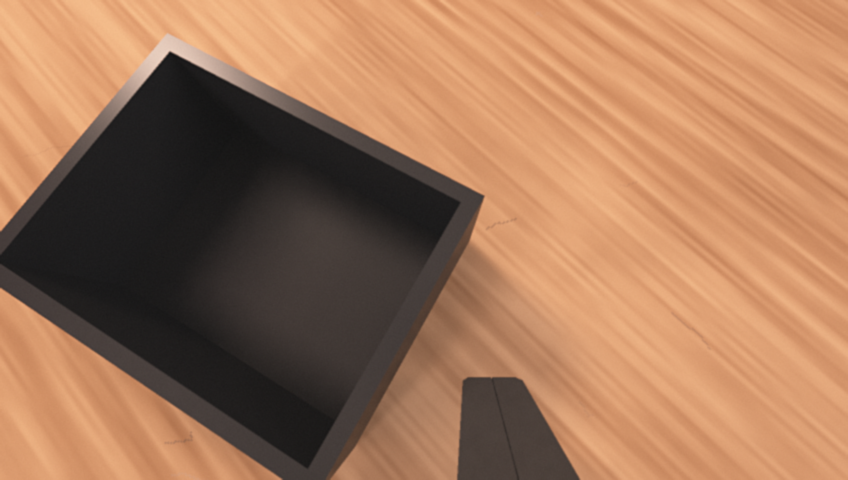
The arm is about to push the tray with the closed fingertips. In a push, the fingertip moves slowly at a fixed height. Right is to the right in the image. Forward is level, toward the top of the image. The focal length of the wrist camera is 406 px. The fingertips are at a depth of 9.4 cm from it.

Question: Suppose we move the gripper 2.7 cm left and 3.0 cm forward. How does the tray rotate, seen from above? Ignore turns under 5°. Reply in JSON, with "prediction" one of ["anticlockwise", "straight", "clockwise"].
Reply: {"prediction": "anticlockwise"}

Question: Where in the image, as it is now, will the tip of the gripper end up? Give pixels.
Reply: (380, 258)

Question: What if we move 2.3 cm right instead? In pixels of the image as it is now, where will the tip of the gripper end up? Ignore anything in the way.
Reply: (592, 384)

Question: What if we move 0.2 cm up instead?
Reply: (492, 385)
